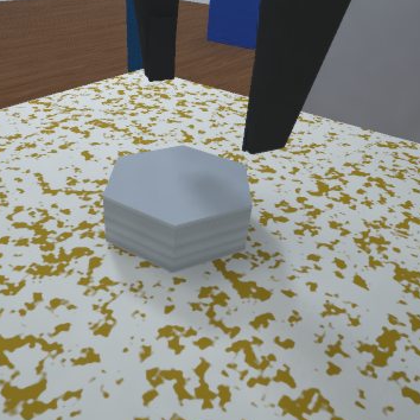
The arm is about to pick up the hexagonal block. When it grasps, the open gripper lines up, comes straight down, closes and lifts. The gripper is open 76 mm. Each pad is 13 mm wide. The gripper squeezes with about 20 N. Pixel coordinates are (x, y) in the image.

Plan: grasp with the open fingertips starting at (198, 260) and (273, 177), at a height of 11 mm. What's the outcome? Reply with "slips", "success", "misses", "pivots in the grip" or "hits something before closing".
slips
